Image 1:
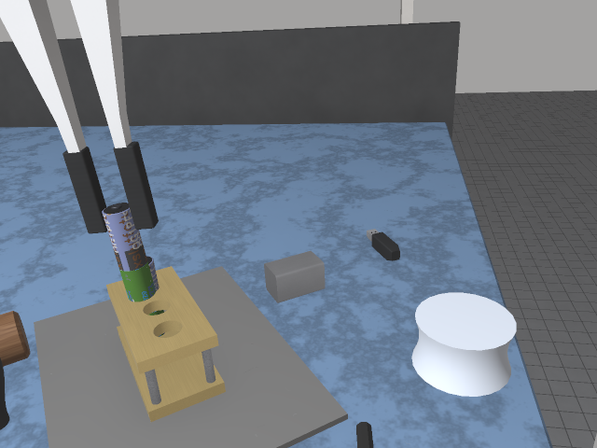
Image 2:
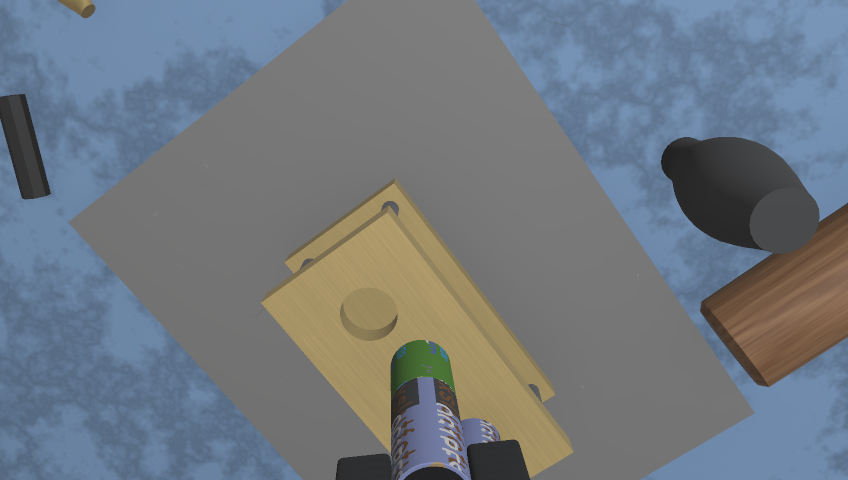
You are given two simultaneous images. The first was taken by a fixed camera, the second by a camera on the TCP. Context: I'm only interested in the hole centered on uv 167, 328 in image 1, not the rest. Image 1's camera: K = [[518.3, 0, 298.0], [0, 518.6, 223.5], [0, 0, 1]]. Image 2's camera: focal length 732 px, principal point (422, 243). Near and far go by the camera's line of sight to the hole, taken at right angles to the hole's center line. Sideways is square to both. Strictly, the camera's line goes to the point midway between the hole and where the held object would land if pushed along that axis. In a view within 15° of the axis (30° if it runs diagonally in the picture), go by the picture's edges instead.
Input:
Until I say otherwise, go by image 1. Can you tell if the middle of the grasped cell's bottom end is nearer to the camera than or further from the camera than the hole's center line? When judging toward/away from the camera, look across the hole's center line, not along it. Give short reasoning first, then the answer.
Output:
Image 1: tip at (142, 294), hole at (167, 328)
Image 2: tip at (420, 366), hole at (368, 314)
Let g be the gap along the axis, d the offset away from image 1's camera, and s the offset to the right in image 1
s ≈ -9.0 mm
In image 1 it looks 20.4 mm out along the axis: 0.82 g + 0.57 d + 0.01 s = 20.4
In image 2 it looks 14.6 mm across the axis (right is positive): 0.65 d - 0.76 s = 14.6
Solving: g = 16.7 mm, d = 11.9 mm
=> further

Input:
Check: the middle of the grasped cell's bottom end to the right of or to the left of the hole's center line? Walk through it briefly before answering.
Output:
Tip at (142, 294), hole at (167, 328)
Gap along the axis ≈ 16.8 mm
Pushed straight in, it lands at (148, 321)
Its miss has a component of 17.8 px to the left
Scale that way ≈ 1.97 px/mm
Offset = 17.8 / 1.97 = 9.0 mm
=> left

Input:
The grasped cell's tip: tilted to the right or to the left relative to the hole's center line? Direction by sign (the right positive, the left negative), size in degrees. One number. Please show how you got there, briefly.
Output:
Tip at (142, 294)
50 mm back along its center line: (117, 208)
If it were straight, that would be at (123, 207)
The difference has a component of 6.2 px to the left
At about 2.18 px/mm, that's 6.2 / 2.18 = 2.8 mm
Its back end leans asin(2.8 / 50) = 3° that way, so its tip points to the right
=> 3
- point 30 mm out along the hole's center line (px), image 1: (158, 279)
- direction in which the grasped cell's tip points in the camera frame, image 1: [0.12, 0.90, 0.42]
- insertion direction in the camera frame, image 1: [0.06, 0.90, 0.43]
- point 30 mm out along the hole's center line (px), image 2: (357, 369)
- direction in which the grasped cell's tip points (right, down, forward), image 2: [-0.05, -0.30, 0.95]
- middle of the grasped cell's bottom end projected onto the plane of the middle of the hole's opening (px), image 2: (421, 336)
